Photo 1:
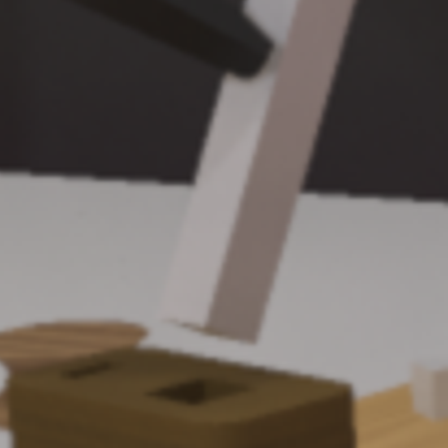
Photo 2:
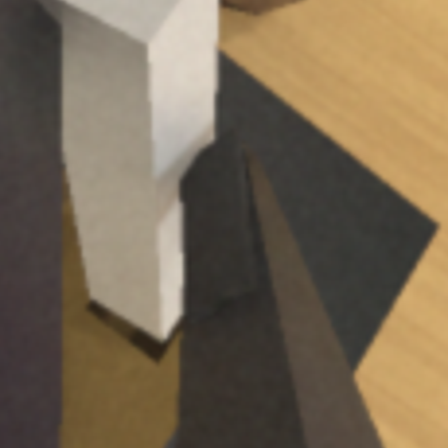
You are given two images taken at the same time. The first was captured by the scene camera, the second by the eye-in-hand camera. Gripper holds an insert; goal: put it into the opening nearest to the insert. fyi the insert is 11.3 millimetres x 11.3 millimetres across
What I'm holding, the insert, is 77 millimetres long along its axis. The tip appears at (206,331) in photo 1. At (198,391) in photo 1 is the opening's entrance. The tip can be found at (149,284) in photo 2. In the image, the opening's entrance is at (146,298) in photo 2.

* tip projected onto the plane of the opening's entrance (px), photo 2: (127,289)
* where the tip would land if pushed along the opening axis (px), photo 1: (210,387)

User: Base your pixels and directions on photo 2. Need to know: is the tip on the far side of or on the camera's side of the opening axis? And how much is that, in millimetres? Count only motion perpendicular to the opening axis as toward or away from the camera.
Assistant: 2 mm to the camera's side
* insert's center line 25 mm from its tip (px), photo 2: (144,210)
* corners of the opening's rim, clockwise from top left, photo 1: (140,394), (202,377), (257,388), (194,405)
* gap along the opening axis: 9 mm

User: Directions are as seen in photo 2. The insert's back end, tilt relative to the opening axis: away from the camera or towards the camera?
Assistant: towards

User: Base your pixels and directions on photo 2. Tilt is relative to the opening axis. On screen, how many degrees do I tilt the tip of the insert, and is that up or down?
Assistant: 19°, up

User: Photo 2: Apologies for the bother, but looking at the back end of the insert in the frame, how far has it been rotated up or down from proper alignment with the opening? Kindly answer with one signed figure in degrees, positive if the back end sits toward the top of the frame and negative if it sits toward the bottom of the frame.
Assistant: +19°
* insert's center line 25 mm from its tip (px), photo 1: (250,177)
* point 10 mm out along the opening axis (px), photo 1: (194,328)

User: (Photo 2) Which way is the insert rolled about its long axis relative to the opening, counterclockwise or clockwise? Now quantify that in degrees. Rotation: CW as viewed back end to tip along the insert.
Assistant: 0°
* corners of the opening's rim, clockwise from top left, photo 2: (135,233), (206,288), (158,364), (84,308)

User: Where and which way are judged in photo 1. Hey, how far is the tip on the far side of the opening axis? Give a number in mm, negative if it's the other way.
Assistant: 2

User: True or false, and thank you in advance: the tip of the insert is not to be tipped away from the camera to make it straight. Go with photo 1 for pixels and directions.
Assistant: False

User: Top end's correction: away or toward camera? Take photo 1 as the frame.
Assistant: toward
